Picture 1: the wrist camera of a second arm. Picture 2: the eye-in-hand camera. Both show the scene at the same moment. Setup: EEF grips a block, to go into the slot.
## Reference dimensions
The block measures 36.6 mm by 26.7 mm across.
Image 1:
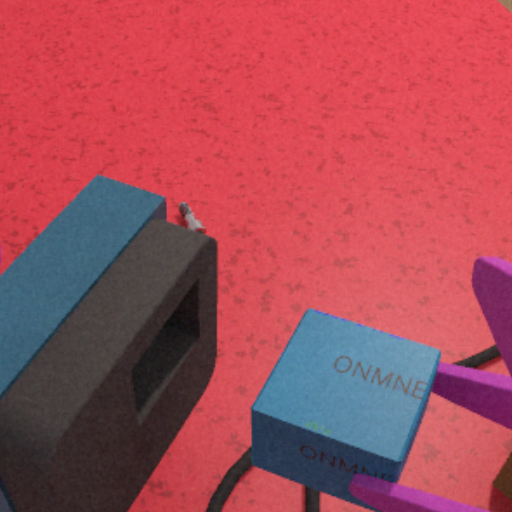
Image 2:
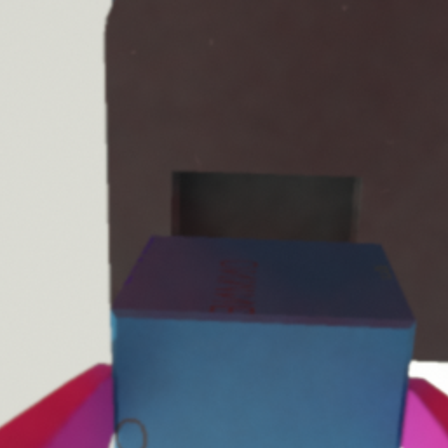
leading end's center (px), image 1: [278, 386]
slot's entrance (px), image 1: [168, 352]
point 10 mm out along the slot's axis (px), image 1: [199, 365]
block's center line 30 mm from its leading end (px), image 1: [383, 422]
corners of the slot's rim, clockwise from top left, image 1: [198, 277], [199, 337], [138, 427], [131, 370]
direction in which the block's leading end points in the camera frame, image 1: [-0.89, -0.28, 0.36]
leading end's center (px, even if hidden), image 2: [262, 316]
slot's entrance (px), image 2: [263, 243]
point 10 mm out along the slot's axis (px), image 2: [263, 253]
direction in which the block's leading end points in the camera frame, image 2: [0.05, -0.40, 0.91]
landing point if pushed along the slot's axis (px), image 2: [264, 272]
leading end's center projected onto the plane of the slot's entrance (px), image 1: [167, 340]
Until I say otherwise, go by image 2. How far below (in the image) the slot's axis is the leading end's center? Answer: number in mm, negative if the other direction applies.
5.8
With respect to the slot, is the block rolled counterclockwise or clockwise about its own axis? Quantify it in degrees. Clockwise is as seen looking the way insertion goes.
0 degrees
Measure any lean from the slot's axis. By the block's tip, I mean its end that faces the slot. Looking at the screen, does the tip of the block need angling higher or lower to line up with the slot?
Lower
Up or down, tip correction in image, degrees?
Down 4°
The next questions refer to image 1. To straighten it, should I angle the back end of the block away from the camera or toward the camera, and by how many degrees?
Away from the camera, 3 degrees
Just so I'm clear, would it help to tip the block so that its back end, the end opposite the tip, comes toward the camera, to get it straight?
No
